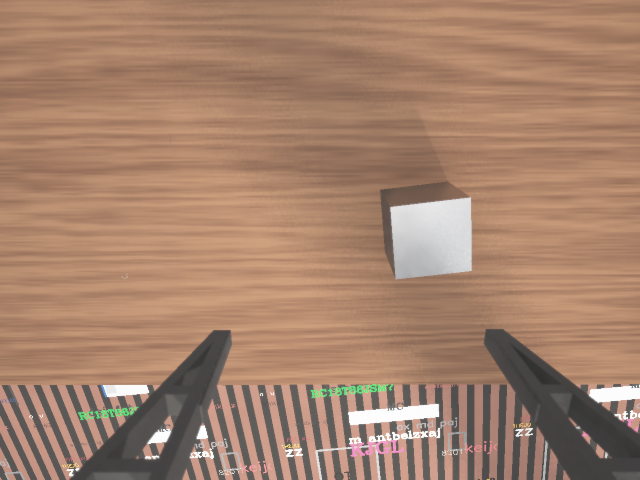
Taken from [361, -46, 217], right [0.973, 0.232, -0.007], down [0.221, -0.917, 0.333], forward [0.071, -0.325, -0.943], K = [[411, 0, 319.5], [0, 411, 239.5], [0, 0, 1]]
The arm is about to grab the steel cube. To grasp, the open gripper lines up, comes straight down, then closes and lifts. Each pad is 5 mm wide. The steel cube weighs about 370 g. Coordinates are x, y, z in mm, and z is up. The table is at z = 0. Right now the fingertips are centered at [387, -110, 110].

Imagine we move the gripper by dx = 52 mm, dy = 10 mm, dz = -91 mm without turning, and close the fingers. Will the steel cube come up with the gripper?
Yes

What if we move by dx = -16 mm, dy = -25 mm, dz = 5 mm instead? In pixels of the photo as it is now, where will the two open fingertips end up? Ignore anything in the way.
[163, 404] and [411, 403]

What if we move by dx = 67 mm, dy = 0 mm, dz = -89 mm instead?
[396, 268] and [544, 267]

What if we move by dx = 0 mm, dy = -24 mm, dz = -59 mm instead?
[250, 309] and [416, 308]
